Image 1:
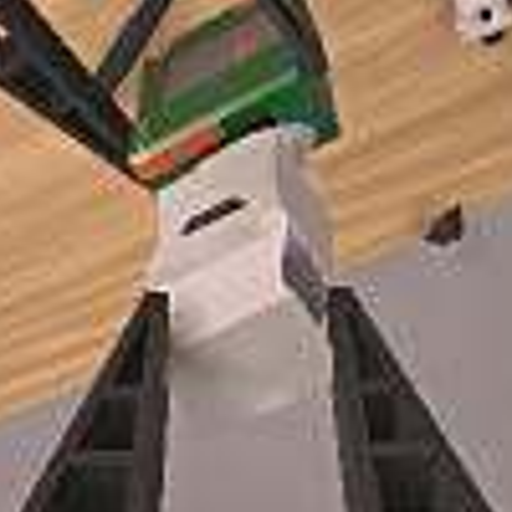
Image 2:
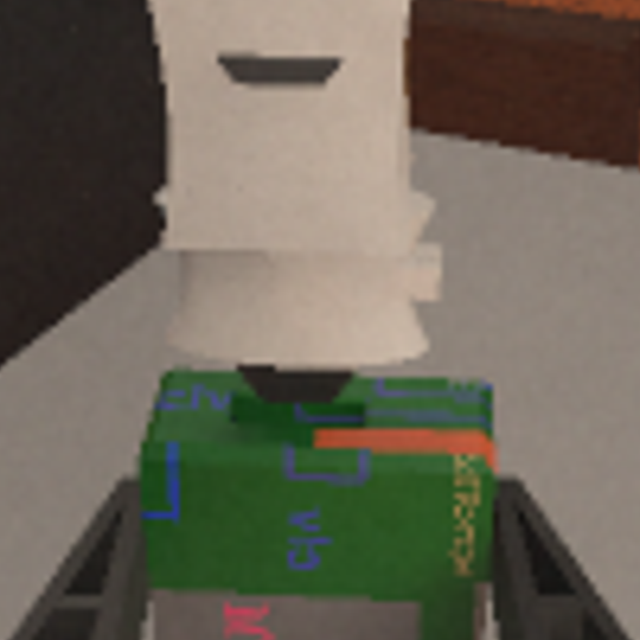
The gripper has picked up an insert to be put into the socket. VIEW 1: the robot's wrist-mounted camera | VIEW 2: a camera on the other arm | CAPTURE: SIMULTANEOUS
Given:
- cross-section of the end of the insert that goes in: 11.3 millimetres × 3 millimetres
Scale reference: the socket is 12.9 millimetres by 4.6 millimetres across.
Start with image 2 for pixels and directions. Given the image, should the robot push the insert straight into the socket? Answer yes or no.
Yes. It's lined up and straight, so guide it straight in.
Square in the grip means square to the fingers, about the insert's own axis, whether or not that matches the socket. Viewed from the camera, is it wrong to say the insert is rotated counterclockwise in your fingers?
No
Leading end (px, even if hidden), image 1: (244, 148)
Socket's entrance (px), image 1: (244, 143)
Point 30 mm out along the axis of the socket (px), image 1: (246, 230)
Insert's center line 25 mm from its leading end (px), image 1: (246, 219)
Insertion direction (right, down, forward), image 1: [-0.02, -0.43, 0.90]
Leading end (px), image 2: (297, 397)
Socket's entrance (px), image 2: (297, 409)
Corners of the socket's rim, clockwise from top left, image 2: (235, 394), (364, 398), (361, 426), (230, 421)
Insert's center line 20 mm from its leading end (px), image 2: (294, 218)
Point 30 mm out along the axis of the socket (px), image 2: (292, 133)
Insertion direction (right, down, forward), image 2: [0.01, 0.85, 0.53]
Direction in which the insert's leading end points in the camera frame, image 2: [0.01, 0.85, 0.53]
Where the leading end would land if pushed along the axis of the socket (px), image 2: (298, 408)
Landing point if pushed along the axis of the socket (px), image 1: (244, 144)
